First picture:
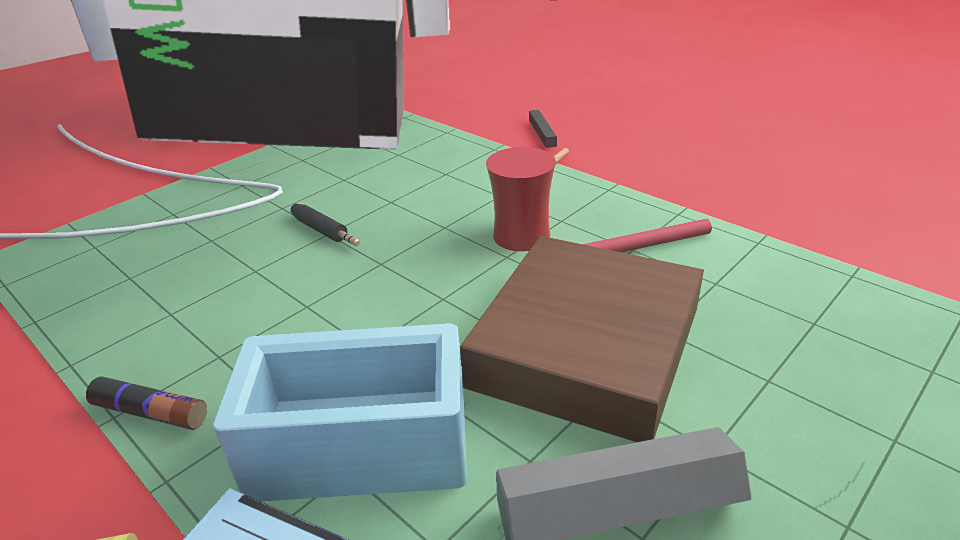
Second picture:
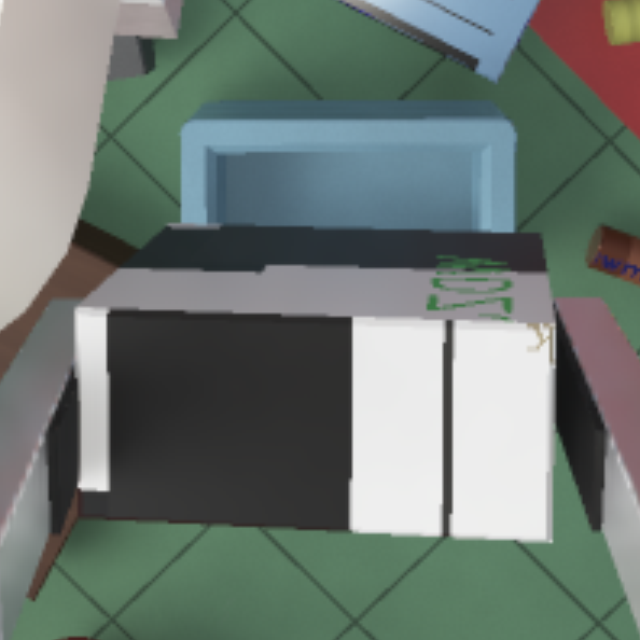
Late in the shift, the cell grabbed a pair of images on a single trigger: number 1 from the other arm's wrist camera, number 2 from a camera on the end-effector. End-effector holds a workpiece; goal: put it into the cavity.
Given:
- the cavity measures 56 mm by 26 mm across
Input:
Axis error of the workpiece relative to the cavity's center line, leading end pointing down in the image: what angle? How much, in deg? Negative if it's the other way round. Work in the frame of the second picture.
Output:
0
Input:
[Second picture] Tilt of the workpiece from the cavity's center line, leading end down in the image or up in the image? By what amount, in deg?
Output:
0°
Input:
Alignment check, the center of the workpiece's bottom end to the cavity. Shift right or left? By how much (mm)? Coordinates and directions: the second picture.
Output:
0.8 mm left
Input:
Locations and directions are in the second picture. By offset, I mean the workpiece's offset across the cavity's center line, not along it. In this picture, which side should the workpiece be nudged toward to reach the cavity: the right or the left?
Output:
It should be nudged toward the left.
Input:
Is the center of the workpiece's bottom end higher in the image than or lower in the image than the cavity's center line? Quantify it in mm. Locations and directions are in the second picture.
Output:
2.5 mm higher
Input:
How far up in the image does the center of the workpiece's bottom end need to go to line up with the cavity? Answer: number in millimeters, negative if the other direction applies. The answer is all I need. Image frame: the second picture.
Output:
-2.5
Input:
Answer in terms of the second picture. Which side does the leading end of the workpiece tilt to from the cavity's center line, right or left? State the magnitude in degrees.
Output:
6° right
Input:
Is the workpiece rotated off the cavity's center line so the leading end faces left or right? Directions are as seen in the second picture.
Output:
Right
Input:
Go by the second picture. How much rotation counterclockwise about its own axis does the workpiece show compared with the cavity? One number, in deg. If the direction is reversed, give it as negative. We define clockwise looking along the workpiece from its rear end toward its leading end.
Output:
0
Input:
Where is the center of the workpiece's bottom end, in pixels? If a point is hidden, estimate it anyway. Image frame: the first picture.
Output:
[281, 123]
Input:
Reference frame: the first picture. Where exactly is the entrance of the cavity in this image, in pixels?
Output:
[344, 371]
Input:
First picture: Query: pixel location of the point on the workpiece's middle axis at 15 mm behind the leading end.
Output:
[274, 59]
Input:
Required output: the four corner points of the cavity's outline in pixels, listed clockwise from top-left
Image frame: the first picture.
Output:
[262, 349], [435, 338], [434, 396], [242, 409]
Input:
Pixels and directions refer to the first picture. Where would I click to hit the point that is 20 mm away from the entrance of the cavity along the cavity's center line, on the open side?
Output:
[332, 321]
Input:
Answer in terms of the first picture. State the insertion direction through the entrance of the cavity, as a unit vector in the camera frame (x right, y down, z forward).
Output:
[0.05, 0.82, 0.58]
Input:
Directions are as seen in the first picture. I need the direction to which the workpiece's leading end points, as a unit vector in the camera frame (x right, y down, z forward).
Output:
[-0.06, 0.82, 0.57]
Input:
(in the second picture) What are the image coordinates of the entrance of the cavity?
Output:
[348, 215]
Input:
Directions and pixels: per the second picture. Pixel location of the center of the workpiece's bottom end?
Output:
[352, 310]
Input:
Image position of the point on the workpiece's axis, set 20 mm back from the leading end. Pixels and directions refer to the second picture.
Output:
[337, 352]
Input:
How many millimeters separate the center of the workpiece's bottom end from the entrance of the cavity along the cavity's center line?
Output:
81.8 mm
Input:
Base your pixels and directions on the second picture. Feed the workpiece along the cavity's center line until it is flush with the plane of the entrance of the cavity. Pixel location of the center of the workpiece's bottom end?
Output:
[352, 203]
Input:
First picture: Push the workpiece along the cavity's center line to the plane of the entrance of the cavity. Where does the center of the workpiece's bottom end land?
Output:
[340, 377]
